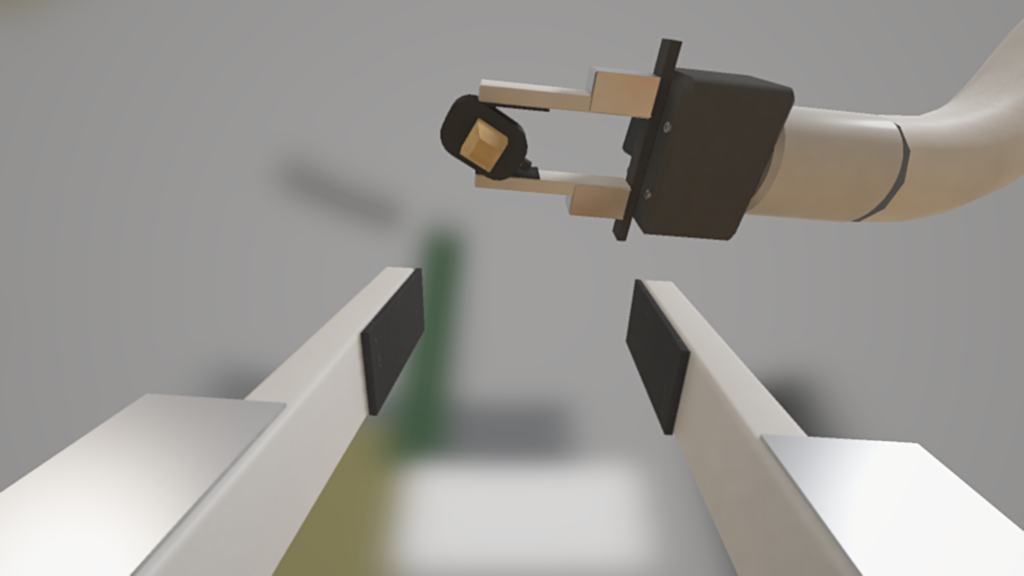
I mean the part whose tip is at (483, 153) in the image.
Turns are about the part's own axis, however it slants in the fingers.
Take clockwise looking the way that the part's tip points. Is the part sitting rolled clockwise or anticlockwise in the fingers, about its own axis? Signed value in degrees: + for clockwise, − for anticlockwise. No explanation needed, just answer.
-28
